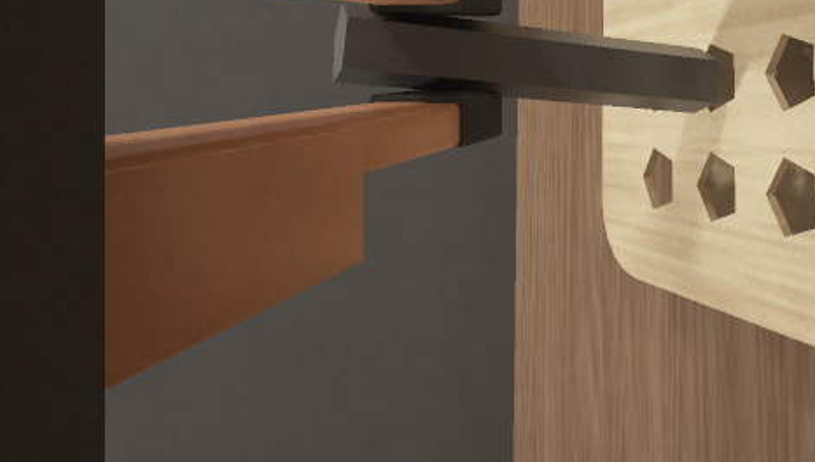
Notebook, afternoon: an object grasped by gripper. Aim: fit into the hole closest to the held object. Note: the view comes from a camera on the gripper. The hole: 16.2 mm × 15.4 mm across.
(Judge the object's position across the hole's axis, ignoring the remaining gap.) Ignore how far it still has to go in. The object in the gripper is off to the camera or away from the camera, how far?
Away from the camera, 1.2 mm.
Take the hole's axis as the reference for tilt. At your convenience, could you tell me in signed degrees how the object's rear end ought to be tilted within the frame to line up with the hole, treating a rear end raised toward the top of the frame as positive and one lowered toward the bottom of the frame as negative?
-4°
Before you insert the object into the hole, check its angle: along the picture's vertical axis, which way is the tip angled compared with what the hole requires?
Down
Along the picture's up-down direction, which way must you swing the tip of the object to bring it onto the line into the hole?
Upward
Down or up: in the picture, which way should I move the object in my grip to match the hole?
up
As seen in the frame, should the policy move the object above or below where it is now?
Above
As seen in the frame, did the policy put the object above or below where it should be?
Below
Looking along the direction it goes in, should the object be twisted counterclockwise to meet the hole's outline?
Yes.
